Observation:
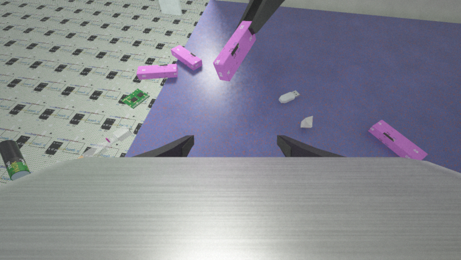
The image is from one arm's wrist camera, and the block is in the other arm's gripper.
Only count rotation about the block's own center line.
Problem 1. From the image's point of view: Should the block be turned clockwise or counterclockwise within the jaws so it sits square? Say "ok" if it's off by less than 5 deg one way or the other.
Counterclockwise

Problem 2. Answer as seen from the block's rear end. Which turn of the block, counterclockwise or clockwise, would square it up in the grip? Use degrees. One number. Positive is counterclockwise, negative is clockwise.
-22

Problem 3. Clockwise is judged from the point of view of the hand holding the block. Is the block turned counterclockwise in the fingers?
Yes
